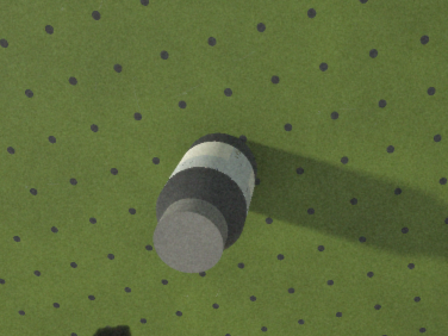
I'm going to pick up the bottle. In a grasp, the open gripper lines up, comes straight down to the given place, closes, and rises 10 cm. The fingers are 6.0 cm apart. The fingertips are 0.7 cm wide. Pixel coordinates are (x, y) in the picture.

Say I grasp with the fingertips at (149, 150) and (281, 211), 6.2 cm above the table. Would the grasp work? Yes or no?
No
